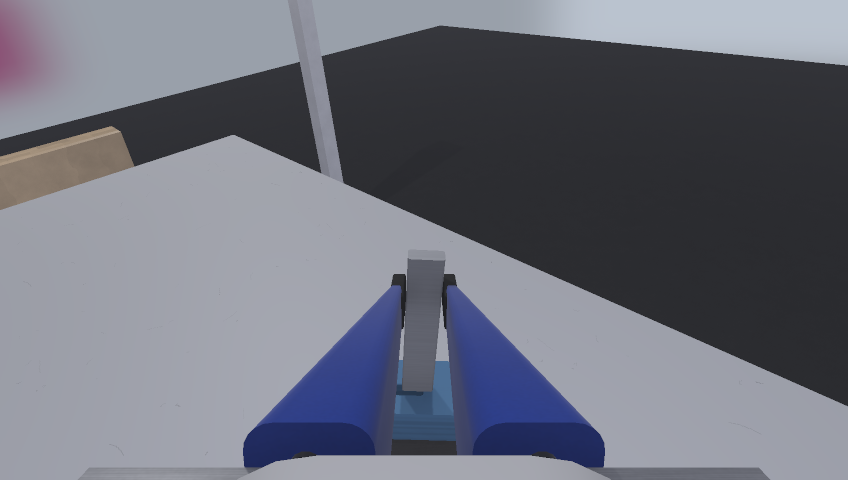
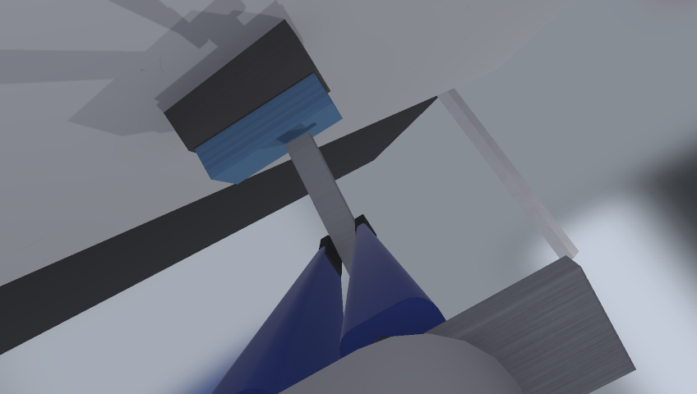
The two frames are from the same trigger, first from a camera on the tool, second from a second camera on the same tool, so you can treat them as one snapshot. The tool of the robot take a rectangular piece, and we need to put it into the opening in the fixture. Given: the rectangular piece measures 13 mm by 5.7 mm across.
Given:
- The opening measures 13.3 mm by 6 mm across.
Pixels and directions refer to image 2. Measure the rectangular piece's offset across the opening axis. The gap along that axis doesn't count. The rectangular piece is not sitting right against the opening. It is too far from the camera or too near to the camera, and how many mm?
Too far from the camera, by 0.8 mm.

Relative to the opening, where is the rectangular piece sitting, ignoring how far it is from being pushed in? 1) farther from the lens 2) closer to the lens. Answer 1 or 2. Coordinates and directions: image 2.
1

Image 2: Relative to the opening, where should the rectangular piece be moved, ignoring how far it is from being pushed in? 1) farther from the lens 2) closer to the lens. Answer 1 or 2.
2

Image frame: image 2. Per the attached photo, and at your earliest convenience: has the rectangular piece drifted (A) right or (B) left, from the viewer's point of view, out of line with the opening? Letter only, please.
B

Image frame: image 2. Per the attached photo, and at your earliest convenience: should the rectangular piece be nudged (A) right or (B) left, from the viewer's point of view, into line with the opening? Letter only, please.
A

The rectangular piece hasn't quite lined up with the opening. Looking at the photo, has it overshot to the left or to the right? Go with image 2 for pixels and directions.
It has overshot to the left.

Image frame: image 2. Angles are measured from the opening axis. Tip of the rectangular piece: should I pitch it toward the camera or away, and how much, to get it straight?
Toward, 3°

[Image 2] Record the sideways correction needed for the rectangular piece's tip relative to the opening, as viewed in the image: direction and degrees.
Left, 3°

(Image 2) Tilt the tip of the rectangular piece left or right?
Left

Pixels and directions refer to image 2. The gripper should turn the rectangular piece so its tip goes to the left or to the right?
So the tip goes to the left.
